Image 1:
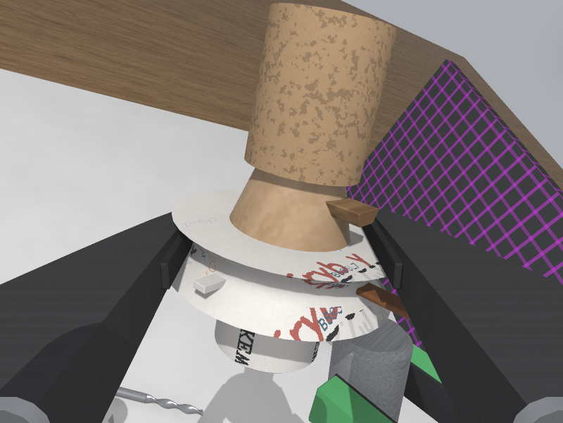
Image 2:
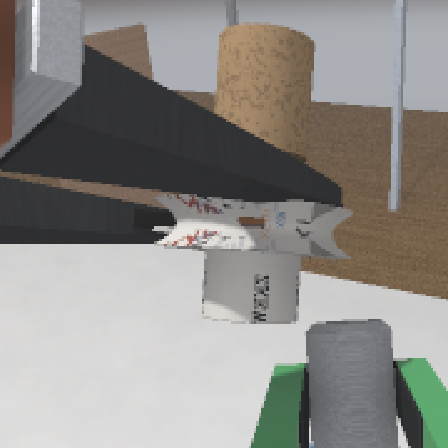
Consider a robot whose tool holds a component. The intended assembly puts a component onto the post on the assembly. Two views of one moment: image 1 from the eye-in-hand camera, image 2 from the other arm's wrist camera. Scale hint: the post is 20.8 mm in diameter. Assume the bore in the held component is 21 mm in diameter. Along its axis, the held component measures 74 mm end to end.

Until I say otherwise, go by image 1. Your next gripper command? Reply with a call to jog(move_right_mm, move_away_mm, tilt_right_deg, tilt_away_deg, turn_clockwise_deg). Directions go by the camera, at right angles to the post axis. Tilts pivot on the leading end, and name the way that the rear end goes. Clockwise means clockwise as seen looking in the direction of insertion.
jog(26.7, 12.7, -6, -4, 0)
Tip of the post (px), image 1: [374, 331]
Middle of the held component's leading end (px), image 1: [266, 339]
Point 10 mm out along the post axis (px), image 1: [379, 298]
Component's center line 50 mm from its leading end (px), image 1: [308, 137]
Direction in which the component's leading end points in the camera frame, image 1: [-0.19, 0.94, 0.30]
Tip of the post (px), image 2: [347, 321]
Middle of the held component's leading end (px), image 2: [249, 318]
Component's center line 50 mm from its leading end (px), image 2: [261, 131]
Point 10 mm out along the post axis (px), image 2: [345, 280]
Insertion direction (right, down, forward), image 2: [0.06, 1.00, -0.04]
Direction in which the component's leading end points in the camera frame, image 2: [-0.07, 1.00, 0.01]
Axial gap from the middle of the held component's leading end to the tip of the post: 2 mm
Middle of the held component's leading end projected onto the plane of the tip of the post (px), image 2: [249, 325]
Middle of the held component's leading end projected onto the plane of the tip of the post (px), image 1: [266, 345]
